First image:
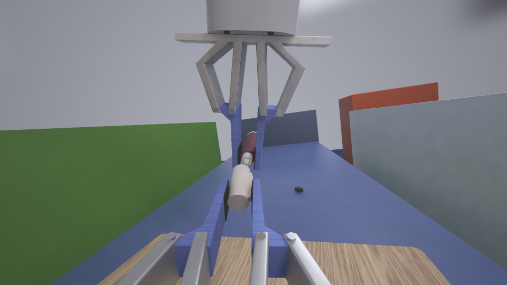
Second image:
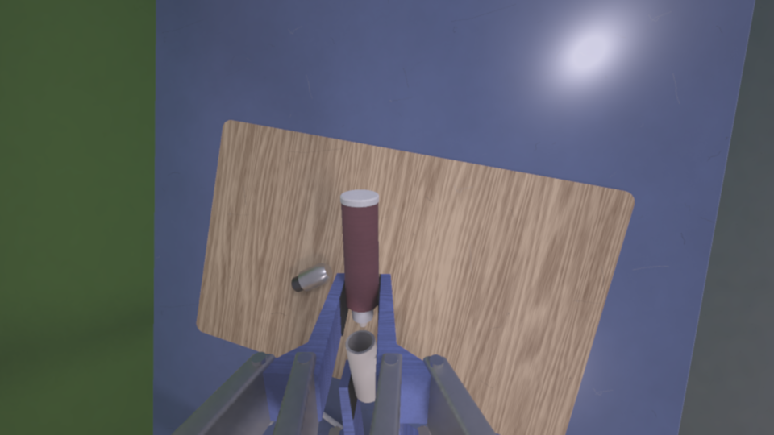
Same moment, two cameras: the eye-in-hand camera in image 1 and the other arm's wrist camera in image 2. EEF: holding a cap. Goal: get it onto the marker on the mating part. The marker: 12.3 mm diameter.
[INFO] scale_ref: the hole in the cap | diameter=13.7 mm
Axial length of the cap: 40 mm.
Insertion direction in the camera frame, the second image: [0.01, -0.93, -0.36]
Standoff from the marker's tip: 12.5 mm
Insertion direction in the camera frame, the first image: [0.11, -0.40, 0.91]
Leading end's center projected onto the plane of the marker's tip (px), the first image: x=243, y=164
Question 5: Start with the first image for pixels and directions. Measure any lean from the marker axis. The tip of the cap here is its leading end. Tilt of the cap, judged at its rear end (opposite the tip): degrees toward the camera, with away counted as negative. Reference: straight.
-2°
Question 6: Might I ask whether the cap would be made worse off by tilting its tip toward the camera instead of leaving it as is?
Yes
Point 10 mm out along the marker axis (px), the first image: x=244, y=169
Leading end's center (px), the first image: x=241, y=171
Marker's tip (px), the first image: x=245, y=164
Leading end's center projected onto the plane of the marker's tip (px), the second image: x=359, y=323
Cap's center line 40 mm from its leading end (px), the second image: x=368, y=388
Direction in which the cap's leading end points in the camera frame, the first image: [0.01, -0.46, 0.89]
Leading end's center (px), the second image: x=360, y=341
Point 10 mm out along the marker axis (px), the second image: x=363, y=339
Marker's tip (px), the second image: x=363, y=324
